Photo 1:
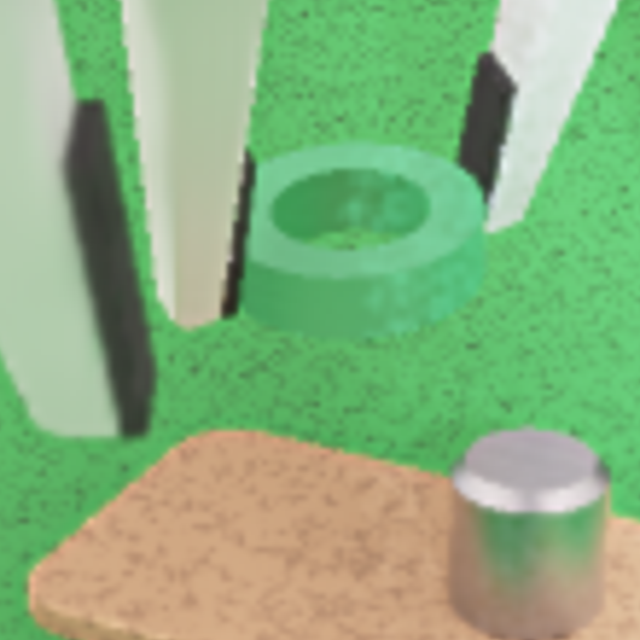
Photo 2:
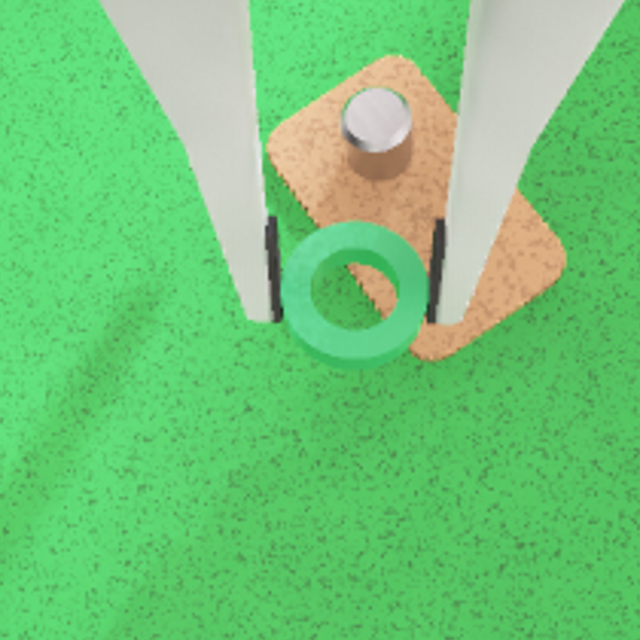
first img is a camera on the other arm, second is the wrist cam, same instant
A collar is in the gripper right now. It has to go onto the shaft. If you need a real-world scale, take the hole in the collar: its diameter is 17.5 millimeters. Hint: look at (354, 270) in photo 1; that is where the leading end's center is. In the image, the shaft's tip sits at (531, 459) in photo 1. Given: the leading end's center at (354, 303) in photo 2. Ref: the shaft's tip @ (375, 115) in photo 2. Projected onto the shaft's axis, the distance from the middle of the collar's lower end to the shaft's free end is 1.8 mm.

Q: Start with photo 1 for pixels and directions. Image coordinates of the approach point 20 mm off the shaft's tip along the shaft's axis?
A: (537, 274)

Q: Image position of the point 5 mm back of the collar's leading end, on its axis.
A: (352, 231)

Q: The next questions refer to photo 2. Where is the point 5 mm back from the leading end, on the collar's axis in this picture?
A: (354, 294)

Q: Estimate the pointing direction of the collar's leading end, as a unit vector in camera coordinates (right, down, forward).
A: [0.02, 0.30, 0.95]

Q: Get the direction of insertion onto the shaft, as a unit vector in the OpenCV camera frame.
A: [0.11, 0.23, 0.97]

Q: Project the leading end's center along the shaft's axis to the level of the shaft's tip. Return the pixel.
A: (355, 305)

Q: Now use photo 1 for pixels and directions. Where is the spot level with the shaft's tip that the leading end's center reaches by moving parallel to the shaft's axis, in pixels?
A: (354, 285)

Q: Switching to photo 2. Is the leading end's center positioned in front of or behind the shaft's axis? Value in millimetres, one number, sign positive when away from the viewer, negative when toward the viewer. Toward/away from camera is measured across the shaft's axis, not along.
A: -42

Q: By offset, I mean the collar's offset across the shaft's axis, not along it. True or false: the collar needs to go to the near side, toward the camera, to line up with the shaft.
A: False

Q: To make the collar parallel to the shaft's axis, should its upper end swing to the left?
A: yes

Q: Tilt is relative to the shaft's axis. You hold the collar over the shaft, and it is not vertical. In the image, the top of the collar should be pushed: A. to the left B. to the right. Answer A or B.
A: A

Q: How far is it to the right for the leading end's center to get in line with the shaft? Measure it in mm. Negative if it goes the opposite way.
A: 11

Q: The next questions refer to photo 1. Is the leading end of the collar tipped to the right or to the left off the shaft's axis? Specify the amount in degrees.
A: right, 2°
